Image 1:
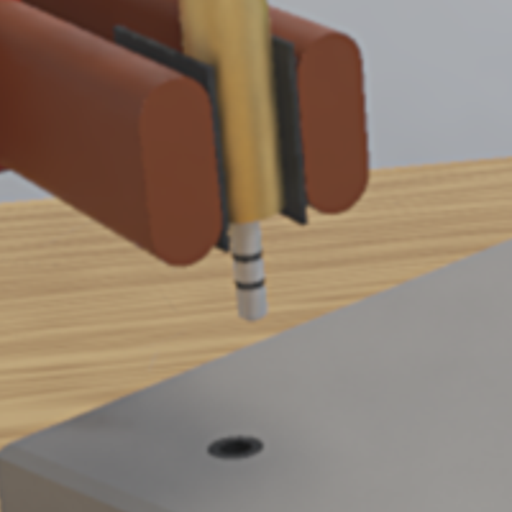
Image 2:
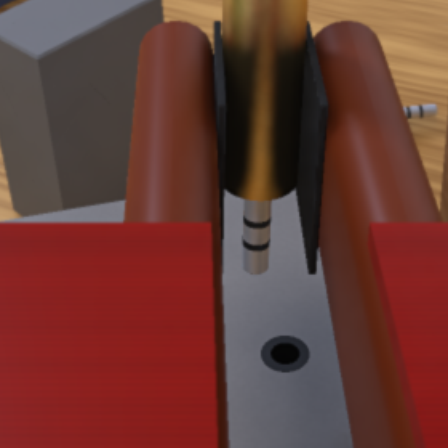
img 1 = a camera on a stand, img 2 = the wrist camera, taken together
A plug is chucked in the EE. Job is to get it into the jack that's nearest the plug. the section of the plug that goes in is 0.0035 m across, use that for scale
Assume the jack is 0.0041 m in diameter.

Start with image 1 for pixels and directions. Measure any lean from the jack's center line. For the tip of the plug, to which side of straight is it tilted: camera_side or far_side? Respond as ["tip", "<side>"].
["tip", "far_side"]
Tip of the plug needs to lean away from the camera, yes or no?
No
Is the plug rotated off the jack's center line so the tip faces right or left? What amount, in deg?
1° right
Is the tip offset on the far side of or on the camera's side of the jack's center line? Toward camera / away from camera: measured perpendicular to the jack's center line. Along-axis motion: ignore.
far side
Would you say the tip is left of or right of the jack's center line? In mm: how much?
3 mm right
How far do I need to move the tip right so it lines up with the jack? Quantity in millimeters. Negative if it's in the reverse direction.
-3
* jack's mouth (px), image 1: (235, 447)
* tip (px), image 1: (253, 316)
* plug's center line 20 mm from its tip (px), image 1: (238, 157)
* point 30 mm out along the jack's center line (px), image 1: (215, 206)
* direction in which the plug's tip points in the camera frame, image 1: [0.08, 0.91, 0.40]
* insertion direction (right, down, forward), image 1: [0.07, 0.95, 0.30]
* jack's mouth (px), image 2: (285, 353)
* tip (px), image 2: (255, 269)
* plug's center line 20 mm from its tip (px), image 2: (260, 137)
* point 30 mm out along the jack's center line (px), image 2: (281, 182)
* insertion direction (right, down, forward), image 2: [0.07, 0.82, 0.56]
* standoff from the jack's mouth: 16 mm
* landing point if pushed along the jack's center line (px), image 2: (258, 353)
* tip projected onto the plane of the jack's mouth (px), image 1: (262, 440)
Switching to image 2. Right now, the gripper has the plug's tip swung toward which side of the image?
Left
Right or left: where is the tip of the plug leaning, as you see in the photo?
left
